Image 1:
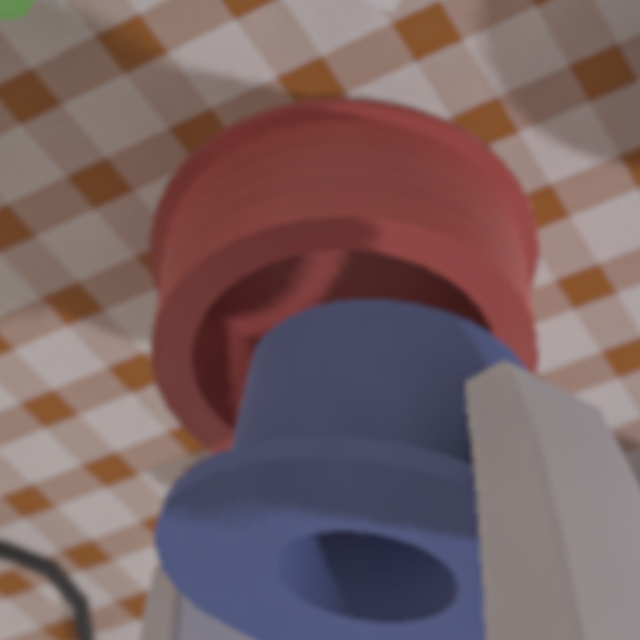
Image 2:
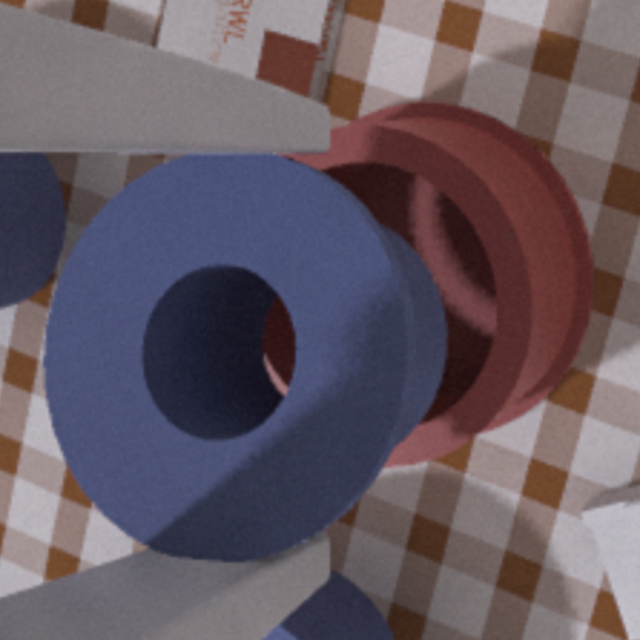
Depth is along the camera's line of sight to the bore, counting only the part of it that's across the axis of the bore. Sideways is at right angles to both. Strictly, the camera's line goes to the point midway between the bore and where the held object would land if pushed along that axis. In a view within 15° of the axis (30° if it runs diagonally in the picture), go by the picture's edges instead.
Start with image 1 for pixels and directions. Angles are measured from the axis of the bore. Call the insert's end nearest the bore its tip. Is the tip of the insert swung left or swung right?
It's swung right.
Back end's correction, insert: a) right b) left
a
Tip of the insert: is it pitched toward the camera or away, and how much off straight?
Toward, 7°
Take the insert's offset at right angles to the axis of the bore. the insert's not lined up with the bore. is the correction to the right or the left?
to the left
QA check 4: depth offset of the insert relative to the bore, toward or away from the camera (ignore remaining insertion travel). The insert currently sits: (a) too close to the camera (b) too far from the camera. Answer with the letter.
a
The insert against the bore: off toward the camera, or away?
toward the camera
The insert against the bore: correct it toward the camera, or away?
away
